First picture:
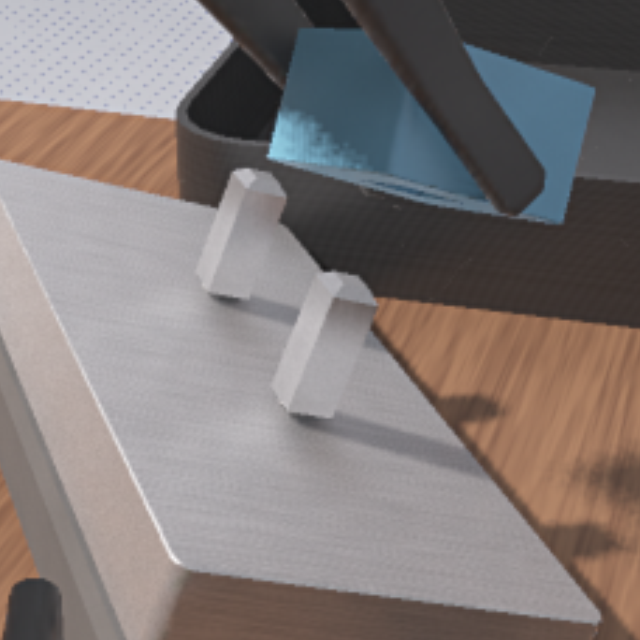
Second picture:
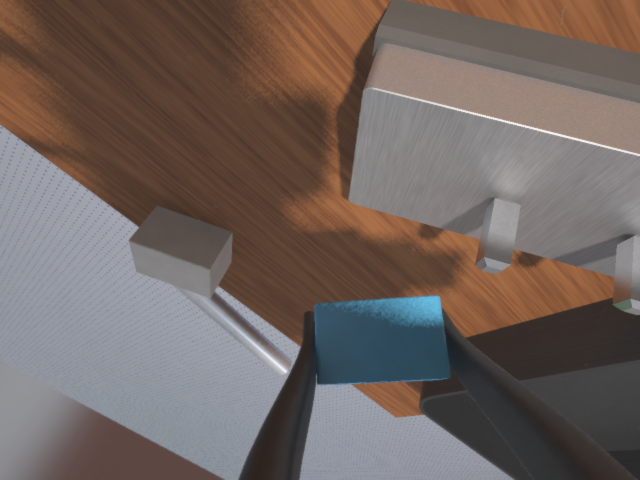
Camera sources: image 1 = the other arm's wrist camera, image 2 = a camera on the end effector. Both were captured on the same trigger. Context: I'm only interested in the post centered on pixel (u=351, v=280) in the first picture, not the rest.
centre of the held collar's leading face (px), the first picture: (411, 191)
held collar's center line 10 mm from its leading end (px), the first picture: (428, 123)
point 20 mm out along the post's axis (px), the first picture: (394, 174)
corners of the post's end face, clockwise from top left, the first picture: (333, 271), (358, 276), (368, 289), (343, 283)
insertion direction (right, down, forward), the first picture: [-0.33, 0.88, 0.34]
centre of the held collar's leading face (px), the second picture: (375, 309)
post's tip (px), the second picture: (491, 270)
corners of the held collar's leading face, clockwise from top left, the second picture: (313, 302), (440, 294), (425, 315), (326, 321)
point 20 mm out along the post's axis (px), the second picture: (481, 327)
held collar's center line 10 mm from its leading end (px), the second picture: (378, 345)
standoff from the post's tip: 28.1 mm
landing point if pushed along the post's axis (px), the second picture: (399, 222)
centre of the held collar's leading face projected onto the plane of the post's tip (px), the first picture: (341, 360)

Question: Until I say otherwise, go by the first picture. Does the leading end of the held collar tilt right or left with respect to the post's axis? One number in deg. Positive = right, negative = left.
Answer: +9

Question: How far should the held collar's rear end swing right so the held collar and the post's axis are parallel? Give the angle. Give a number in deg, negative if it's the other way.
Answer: +9

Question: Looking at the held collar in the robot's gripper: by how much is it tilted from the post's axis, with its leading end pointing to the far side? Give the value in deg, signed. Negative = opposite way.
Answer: -18

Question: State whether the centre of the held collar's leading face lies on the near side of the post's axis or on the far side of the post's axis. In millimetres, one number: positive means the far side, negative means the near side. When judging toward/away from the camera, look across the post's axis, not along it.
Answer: -38.0

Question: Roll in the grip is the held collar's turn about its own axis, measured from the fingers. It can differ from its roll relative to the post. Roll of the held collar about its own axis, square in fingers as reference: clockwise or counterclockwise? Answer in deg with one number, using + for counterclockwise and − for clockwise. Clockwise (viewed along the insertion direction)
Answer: +6

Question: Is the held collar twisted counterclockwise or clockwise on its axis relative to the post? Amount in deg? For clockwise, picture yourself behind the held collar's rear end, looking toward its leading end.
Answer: 6° counterclockwise

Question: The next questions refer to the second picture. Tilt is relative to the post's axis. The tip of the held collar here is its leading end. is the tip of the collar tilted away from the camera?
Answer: no

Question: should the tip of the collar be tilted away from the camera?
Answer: yes

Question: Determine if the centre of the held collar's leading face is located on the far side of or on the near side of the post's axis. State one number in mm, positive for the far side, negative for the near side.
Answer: -22.5

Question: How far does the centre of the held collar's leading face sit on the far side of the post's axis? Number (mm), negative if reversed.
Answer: -22.5
